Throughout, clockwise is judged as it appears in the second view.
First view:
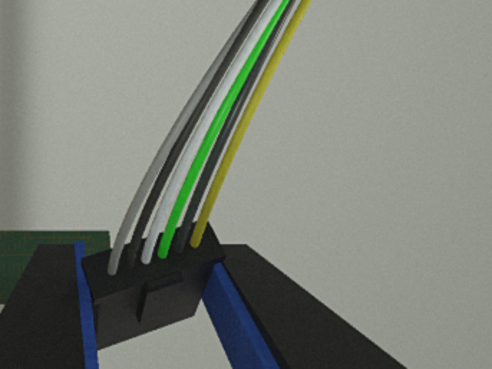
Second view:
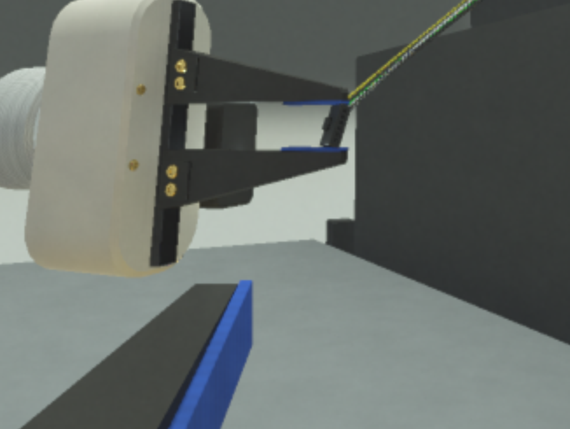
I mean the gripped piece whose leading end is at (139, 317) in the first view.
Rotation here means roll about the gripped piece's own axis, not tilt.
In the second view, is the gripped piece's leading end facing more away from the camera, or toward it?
Toward
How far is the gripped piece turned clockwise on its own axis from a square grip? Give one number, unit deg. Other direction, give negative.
17
